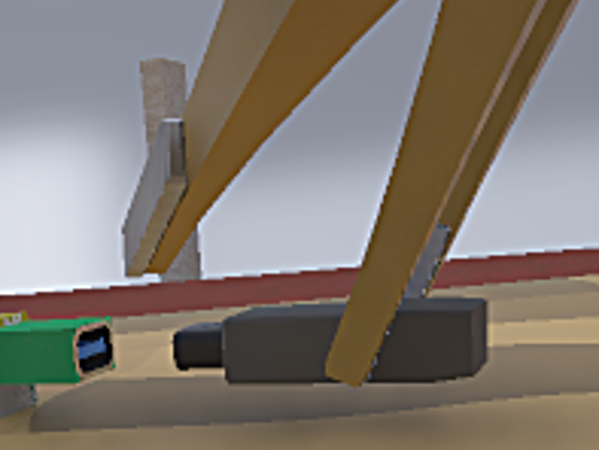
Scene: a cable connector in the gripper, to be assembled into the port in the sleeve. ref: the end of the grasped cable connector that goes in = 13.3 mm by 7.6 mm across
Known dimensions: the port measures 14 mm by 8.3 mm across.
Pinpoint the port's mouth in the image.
(95, 349)
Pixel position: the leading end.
(187, 346)
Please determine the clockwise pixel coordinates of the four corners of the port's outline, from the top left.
(75, 334), (109, 323), (113, 363), (79, 375)
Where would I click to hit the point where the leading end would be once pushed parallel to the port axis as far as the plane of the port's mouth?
(95, 349)
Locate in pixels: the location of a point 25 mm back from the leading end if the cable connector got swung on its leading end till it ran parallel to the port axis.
(317, 342)
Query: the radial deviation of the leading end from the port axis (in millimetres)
0.0
